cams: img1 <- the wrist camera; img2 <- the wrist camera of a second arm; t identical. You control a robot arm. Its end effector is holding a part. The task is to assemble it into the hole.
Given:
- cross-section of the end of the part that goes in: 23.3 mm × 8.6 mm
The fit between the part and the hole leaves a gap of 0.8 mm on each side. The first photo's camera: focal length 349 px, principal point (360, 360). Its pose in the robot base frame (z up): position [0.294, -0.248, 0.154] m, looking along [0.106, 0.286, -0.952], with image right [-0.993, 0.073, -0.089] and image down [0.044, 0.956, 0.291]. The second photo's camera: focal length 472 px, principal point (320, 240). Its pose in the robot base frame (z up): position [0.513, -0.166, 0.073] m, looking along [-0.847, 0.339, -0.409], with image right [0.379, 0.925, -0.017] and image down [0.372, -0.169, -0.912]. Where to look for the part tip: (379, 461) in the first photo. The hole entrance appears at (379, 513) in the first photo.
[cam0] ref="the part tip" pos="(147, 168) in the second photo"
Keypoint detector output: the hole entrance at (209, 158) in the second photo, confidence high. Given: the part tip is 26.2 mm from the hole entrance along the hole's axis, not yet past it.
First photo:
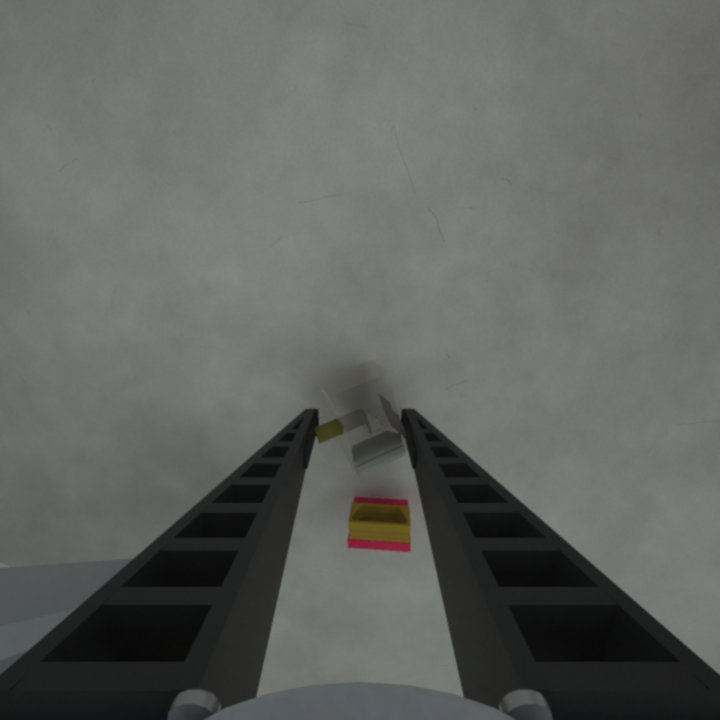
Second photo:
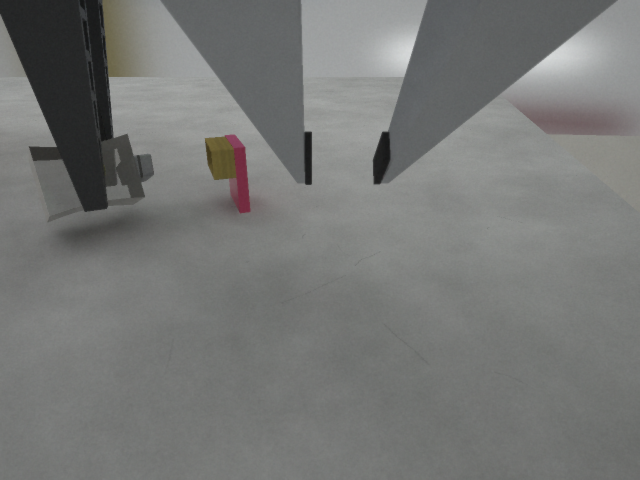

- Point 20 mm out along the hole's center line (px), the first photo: (380, 476)
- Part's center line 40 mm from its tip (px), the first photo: (352, 379)
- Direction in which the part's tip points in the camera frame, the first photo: [0.29, 0.92, 0.25]
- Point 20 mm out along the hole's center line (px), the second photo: (161, 162)
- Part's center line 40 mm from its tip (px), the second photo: (41, 186)
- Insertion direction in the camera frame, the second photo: [0.95, -0.14, 0.28]
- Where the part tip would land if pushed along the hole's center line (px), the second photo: (209, 162)
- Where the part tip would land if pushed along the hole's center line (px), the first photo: (379, 510)
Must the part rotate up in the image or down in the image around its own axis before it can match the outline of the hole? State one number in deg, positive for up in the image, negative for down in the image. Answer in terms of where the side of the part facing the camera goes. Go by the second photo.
-23.0
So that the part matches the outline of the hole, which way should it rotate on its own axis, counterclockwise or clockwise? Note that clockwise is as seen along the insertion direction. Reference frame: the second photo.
Clockwise
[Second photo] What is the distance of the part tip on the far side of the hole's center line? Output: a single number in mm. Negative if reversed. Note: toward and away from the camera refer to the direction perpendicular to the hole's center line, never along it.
0
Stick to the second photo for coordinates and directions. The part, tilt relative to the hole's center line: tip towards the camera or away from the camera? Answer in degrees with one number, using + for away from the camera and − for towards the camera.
16.7
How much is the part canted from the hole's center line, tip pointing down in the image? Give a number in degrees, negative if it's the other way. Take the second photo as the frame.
-4.1
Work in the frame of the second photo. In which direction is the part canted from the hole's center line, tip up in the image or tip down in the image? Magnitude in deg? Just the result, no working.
Up, 4.1°
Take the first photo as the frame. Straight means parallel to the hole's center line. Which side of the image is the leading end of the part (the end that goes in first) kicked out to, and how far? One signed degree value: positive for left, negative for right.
-17.1°
